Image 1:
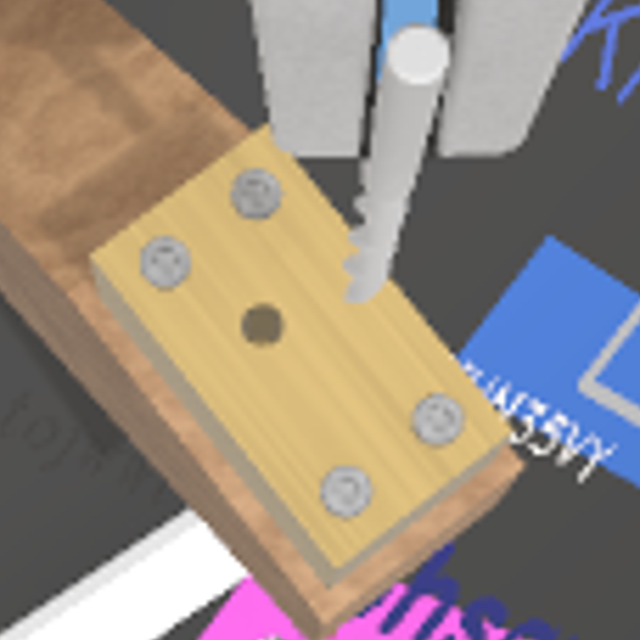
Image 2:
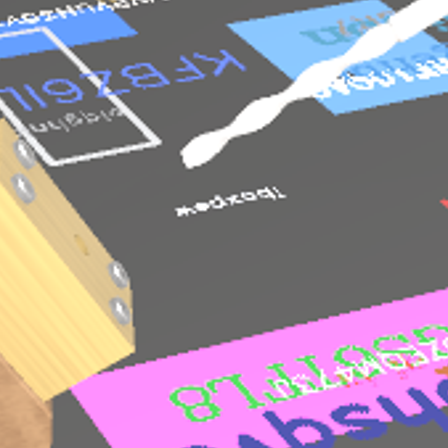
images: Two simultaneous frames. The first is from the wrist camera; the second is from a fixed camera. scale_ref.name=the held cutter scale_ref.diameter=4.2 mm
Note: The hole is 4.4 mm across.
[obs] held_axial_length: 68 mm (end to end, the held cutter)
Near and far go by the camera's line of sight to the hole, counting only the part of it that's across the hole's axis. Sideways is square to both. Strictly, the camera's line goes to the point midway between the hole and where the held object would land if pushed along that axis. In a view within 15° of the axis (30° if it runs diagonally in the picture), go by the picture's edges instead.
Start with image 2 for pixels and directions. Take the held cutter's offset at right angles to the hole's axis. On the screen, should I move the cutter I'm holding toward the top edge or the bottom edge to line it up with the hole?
bottom
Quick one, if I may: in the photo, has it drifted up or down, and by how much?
Up, 3.2 mm
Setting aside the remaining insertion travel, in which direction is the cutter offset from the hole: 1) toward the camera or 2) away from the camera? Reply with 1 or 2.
1
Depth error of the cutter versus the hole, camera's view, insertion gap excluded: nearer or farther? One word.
nearer
